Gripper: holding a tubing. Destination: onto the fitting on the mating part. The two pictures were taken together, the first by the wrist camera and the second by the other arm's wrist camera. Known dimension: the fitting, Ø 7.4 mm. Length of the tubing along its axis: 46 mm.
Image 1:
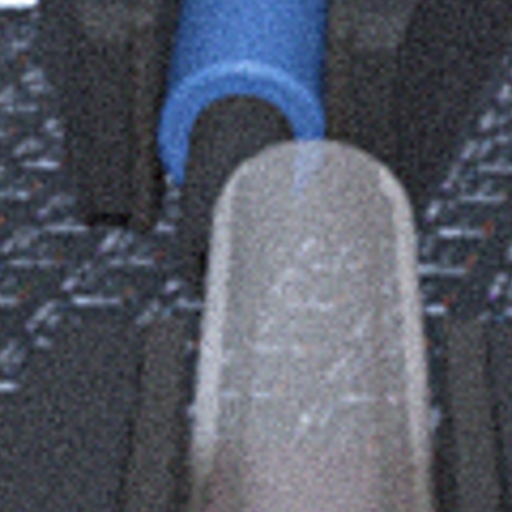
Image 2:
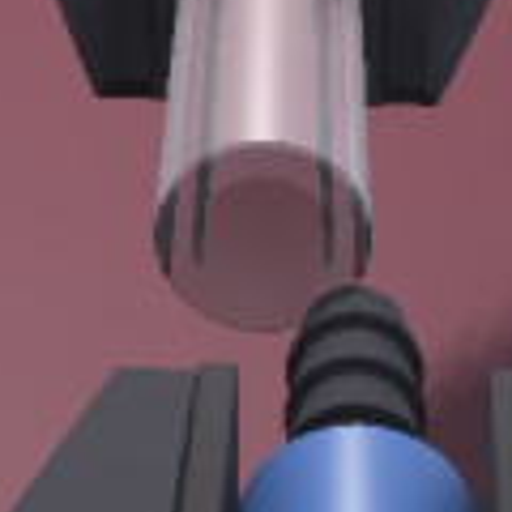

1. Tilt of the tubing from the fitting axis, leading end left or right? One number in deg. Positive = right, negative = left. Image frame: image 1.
-0.8
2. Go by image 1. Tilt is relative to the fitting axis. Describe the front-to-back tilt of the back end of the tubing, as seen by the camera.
Leaning toward the camera
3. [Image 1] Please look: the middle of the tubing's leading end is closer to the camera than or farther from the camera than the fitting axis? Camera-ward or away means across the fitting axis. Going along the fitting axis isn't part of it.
Closer
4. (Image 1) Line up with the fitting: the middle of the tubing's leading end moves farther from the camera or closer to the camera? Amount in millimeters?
Farther, 4.3 mm
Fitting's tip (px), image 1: [229, 269]
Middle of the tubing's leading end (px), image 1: [312, 232]
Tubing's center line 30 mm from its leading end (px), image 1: [311, 483]
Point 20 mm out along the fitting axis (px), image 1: [211, 439]
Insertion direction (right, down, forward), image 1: [0.04, -0.49, 0.87]
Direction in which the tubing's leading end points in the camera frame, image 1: [0.02, -0.46, 0.89]
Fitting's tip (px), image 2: [354, 333]
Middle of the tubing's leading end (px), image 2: [263, 241]
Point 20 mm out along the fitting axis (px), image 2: [353, 175]
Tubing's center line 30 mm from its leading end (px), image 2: [269, 12]
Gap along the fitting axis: 2.7 mm
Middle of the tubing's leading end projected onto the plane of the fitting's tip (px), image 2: [261, 264]
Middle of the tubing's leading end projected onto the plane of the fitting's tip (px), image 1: [313, 212]
